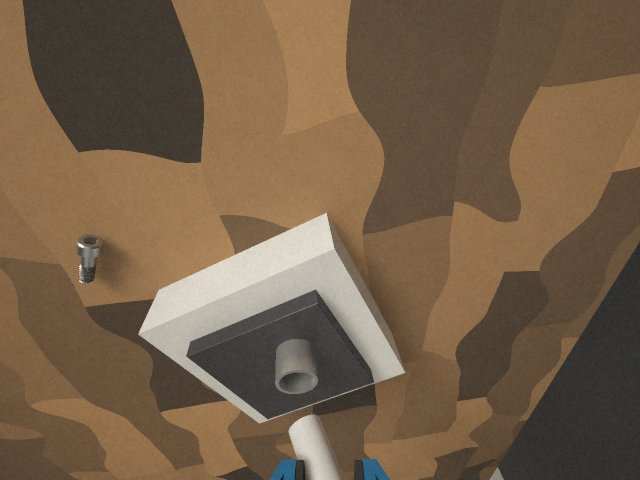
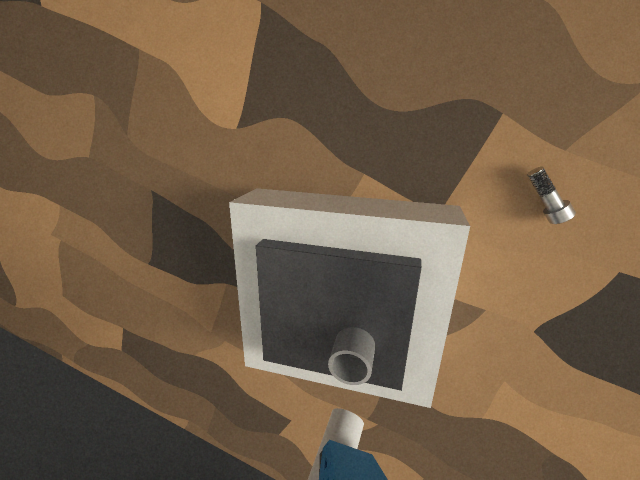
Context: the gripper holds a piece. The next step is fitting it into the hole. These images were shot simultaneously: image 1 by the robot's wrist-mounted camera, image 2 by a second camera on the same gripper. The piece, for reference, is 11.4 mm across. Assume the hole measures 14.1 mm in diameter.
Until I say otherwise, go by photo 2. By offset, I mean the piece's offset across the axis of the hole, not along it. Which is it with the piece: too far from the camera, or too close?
Too far from the camera, 3.4 mm.
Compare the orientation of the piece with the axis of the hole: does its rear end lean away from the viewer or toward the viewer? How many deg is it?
Away, 17 deg
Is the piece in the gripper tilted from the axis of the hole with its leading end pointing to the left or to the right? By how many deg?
Right, 6 deg
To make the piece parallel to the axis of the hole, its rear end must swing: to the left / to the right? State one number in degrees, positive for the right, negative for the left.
6
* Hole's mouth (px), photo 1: (296, 382)
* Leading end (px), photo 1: (304, 425)
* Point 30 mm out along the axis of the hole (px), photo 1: (299, 469)
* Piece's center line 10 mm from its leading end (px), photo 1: (315, 455)
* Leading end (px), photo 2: (347, 417)
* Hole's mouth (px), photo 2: (349, 368)
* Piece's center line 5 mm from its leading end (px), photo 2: (343, 432)
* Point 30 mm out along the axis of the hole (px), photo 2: (332, 440)
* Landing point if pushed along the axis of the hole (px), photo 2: (356, 376)
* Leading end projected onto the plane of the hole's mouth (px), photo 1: (301, 376)
